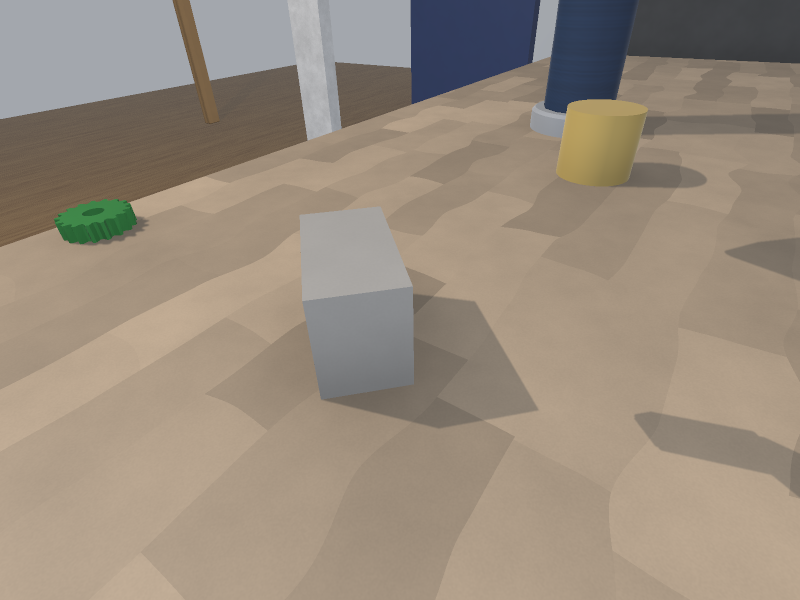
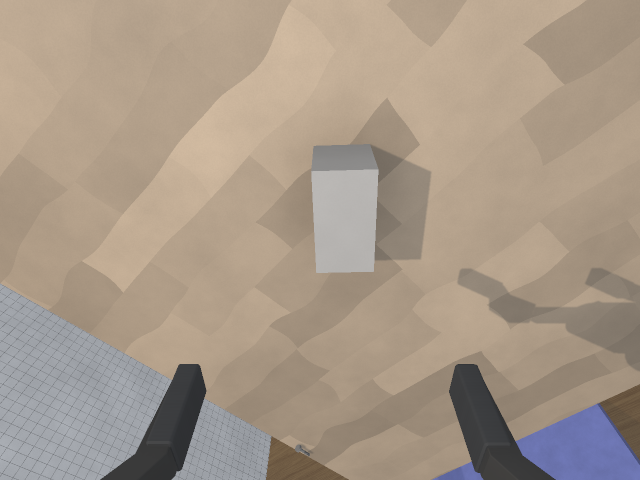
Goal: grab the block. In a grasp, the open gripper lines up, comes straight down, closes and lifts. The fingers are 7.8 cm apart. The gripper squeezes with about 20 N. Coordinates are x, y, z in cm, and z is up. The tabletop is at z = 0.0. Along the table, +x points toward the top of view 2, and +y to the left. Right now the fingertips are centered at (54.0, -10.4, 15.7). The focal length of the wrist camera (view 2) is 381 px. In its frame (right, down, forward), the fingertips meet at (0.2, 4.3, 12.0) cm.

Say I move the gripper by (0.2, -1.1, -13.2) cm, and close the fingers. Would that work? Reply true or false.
true

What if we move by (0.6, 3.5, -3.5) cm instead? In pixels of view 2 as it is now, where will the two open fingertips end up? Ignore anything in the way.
(136, 293) and (337, 293)

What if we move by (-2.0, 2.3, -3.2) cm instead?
(177, 346) and (366, 346)
